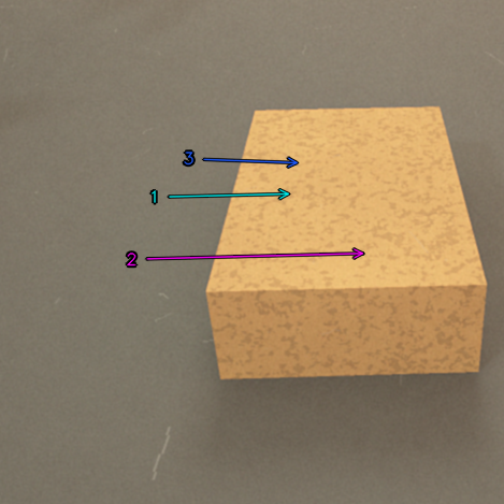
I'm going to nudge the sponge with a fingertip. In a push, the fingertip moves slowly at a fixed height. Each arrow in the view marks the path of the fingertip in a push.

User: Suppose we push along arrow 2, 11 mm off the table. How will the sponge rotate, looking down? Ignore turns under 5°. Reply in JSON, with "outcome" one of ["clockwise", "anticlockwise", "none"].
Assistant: {"outcome": "anticlockwise"}
